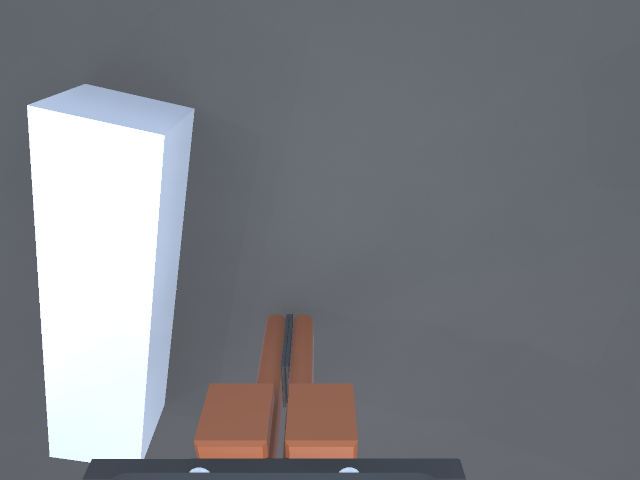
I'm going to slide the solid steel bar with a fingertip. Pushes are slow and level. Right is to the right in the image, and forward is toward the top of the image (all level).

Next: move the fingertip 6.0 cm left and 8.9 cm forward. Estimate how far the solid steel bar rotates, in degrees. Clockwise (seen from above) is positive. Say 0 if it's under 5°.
-27

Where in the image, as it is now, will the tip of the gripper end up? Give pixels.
(53, 67)

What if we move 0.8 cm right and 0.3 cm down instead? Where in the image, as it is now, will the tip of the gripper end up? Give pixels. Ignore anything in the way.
(314, 326)

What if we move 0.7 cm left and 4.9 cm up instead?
(252, 451)
